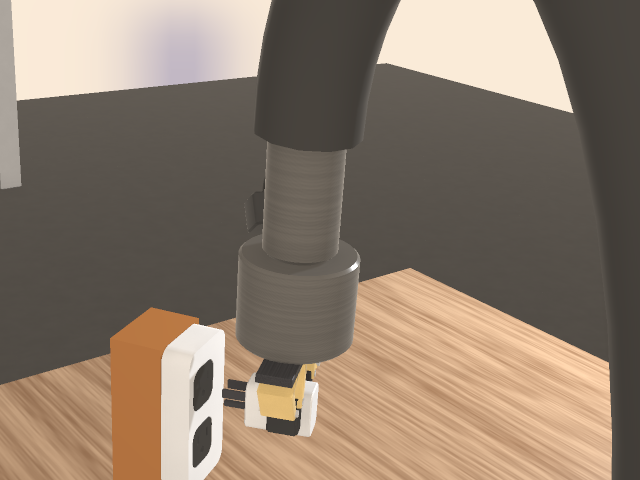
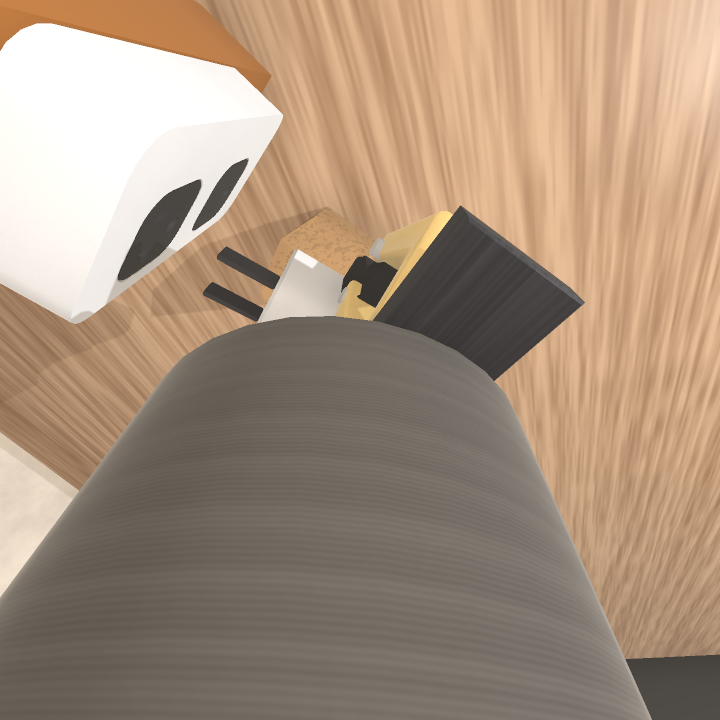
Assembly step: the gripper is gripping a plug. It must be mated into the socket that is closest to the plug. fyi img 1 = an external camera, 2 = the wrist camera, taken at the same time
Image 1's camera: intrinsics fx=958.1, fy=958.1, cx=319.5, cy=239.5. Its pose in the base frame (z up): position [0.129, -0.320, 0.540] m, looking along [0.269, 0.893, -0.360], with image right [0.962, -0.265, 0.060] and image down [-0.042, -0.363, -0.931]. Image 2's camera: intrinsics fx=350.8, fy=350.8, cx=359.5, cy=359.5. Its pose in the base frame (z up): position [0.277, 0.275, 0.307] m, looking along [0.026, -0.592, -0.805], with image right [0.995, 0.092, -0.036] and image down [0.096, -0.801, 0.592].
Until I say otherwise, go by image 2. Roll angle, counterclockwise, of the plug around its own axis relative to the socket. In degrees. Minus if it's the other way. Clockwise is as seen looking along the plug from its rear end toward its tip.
1
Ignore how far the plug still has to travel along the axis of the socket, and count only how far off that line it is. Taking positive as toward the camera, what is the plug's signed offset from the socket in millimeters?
-2.8 mm
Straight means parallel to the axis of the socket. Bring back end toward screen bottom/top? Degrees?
Toward screen bottom, 8°
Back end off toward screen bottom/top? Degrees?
Toward screen top, 8°
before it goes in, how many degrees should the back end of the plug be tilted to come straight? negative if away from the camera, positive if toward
-4°
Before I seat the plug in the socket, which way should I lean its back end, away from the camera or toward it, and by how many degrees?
Away from the camera, by 4 degrees.
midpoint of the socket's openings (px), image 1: [203, 385]
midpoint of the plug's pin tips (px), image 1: [224, 394]
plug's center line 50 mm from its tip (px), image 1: [297, 407]
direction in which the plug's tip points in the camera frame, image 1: [-0.98, -0.14, 0.16]
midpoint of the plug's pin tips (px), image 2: [219, 263]
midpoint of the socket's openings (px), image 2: [162, 229]
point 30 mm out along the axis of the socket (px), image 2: [258, 297]
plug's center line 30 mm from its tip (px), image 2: [310, 312]
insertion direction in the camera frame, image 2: [-0.75, -0.55, -0.37]
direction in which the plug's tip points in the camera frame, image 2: [-0.85, -0.44, -0.30]
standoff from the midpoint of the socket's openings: 1.59 cm
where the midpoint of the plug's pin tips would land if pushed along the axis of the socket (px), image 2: [168, 226]
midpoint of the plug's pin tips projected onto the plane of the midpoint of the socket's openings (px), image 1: [203, 389]
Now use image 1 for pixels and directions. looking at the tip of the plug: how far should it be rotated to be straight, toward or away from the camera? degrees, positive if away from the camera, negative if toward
+8°
